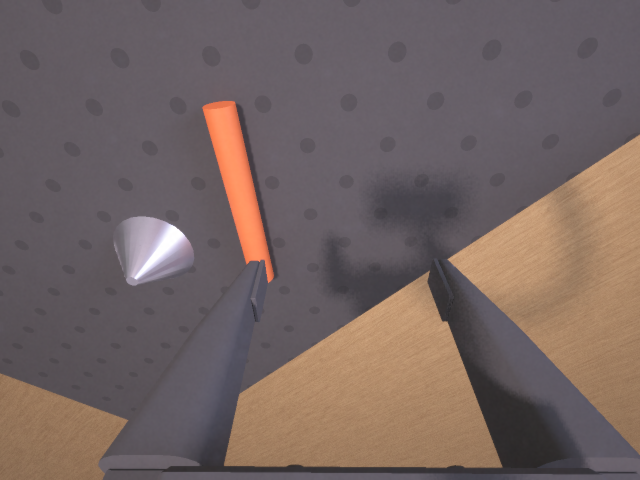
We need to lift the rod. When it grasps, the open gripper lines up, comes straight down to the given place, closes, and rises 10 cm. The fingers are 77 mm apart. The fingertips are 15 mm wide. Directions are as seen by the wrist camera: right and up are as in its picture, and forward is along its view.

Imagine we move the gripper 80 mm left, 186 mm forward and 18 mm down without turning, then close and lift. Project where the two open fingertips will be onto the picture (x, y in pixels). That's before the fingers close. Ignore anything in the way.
[218, 271] and [292, 270]

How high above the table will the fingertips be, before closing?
11 mm

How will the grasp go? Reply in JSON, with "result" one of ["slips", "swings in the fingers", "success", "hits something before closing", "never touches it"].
{"result": "success"}

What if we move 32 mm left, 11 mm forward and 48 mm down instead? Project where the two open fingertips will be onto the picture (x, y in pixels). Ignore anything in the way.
[207, 363] and [358, 363]

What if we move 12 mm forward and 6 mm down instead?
[270, 281] and [421, 280]

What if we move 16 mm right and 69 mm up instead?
[300, 126] and [463, 124]

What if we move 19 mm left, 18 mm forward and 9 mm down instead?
[235, 284] and [381, 284]

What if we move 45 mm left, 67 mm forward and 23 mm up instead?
[216, 227] and [329, 226]

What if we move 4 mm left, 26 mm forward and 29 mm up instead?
[266, 214] and [405, 213]

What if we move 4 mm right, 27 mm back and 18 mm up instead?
[266, 231] and [464, 229]

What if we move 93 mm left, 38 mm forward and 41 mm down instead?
[120, 333] and [249, 333]
